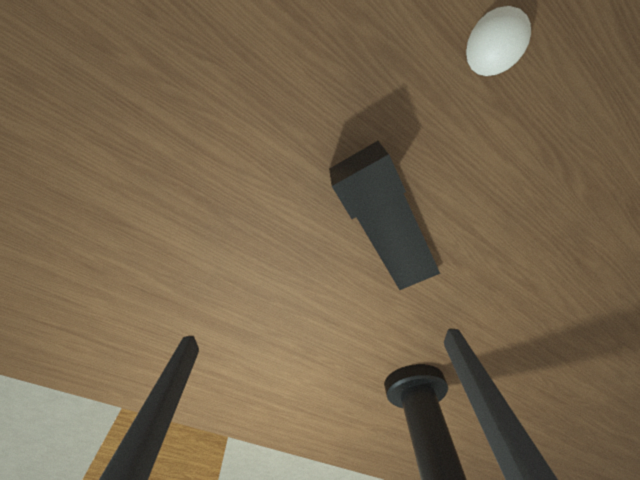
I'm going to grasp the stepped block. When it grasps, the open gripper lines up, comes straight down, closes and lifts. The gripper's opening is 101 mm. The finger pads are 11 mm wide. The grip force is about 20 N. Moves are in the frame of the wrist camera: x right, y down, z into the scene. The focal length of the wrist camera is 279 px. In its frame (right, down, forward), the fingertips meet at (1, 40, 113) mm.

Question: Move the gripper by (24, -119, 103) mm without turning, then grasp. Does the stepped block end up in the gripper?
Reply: No.

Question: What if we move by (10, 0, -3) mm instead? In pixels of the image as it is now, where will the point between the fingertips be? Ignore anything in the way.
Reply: (347, 341)

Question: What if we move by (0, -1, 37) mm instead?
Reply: (321, 313)
